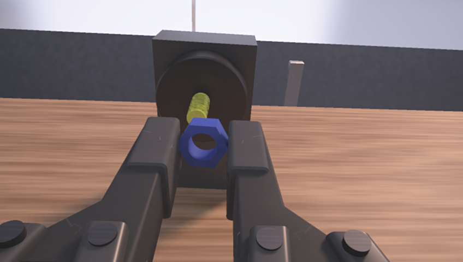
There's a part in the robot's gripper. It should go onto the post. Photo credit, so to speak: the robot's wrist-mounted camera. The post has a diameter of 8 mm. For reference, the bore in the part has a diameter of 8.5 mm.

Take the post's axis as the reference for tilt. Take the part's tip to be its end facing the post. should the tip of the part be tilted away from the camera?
no
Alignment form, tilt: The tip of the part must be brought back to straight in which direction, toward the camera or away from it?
The tip must be brought back 6° toward the camera.
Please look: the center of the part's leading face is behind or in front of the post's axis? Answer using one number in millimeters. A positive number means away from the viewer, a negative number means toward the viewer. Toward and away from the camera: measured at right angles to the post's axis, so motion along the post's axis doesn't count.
-8.5
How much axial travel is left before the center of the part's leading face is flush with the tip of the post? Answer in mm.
27.1 mm
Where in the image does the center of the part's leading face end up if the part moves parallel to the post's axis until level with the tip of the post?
x=211, y=102
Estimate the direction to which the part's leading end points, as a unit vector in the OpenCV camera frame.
[0.05, -0.39, 0.92]
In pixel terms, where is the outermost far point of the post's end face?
x=194, y=127
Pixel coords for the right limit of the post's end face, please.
x=205, y=120
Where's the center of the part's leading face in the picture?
x=205, y=137
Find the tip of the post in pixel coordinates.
x=196, y=118
